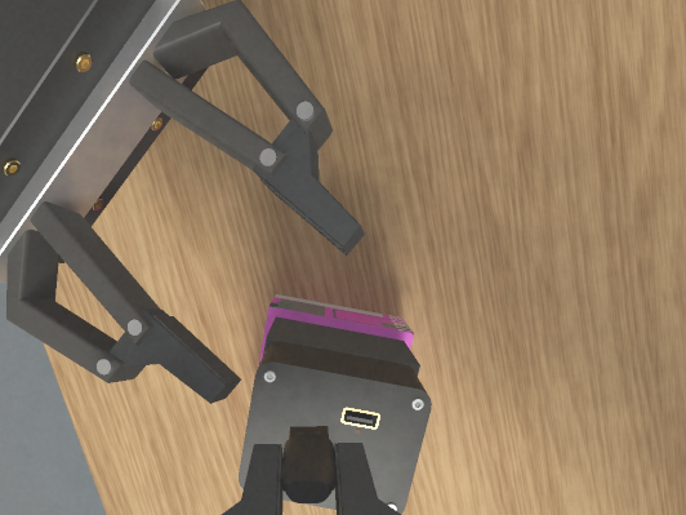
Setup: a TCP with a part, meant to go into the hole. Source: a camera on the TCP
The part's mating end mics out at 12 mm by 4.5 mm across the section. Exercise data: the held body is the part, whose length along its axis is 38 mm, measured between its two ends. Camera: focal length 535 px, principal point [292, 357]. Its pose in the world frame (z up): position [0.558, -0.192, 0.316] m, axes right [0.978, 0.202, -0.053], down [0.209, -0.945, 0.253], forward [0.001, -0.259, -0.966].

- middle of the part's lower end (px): [309, 432]
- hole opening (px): [360, 418]
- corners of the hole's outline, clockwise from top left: [345, 409], [378, 415], [375, 427], [343, 421]
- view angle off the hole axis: 21°
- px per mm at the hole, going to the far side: 2.5
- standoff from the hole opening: 29 mm
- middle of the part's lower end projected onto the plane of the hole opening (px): [311, 401]
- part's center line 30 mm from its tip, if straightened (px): [306, 476]
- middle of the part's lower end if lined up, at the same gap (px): [366, 451]
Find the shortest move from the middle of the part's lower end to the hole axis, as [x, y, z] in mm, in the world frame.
[19.3, -2.3, 0.0]
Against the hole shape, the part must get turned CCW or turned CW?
CW
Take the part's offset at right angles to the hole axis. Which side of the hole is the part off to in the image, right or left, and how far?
Left, 18 mm
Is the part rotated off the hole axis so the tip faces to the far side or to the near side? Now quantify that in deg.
0°
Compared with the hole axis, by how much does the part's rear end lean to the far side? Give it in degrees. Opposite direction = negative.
0
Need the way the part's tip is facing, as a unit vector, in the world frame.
[-0.02, 0.00, -1.00]
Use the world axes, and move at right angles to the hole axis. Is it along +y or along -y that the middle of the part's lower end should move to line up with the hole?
-y
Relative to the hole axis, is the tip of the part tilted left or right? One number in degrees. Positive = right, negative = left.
-1
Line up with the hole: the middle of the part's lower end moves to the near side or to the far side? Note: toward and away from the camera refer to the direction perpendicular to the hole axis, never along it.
far side
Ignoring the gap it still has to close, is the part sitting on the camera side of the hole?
Yes
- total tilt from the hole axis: 1°
